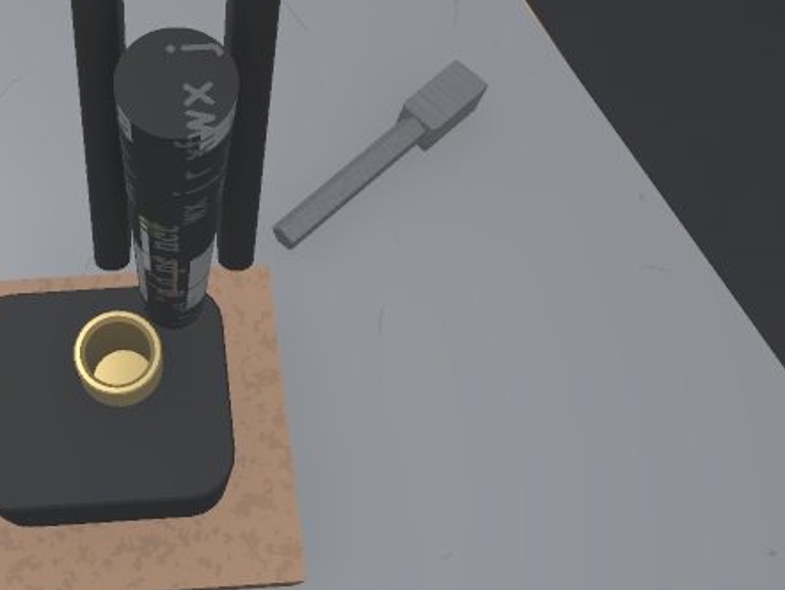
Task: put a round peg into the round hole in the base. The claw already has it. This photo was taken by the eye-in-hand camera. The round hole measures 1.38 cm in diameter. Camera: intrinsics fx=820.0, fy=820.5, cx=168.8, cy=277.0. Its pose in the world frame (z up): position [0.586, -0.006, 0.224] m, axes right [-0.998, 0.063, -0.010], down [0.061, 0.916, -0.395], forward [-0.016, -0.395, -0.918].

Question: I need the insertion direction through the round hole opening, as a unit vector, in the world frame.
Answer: [0.00, 0.00, -1.00]
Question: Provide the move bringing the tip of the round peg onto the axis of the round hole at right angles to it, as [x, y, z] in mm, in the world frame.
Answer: [12.2, 9.7, 0.0]
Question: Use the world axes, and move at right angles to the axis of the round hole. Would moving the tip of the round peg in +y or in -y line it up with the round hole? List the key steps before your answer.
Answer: Move right ≈ -12.6 mm, along [-1.00, -0.05, 0.00]
Move away from the camera ≈ -9.1 mm, along [0.05, -1.00, 0.00]
y: -12.6 × -0.05 + -9.1 × -1.0 = 9.7 mm
Final answer: +y
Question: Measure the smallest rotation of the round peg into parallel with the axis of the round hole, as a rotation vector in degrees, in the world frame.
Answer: [7, 0, 0]
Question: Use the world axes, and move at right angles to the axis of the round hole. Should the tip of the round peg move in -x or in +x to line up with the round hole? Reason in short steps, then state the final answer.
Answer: Move right ≈ -12.6 mm, along [-1.00, -0.05, 0.00]
Move away from the camera ≈ -9.1 mm, along [0.05, -1.00, 0.00]
x: -12.6 × -1.0 + -9.1 × 0.05 = 12.1 mm
Final answer: +x
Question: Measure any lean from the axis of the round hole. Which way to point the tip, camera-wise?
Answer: Toward the camera.
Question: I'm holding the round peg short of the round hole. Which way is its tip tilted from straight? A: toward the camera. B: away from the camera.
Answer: B
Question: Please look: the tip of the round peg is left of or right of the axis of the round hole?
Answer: Right
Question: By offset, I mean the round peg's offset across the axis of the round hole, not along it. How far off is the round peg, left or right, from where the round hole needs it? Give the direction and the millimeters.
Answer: 12.6 mm right
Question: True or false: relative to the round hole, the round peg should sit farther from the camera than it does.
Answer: False
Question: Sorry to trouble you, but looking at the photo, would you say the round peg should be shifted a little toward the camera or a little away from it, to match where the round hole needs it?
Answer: toward
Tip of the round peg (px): [172, 298]
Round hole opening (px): [117, 351]
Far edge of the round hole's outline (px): [114, 320]
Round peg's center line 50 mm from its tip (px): [174, 210]
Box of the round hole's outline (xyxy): [84, 320, 150, 383]
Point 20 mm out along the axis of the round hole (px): [110, 317]
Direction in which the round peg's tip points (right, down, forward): [0.00, 0.29, 0.96]
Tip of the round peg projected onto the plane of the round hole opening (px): [172, 304]
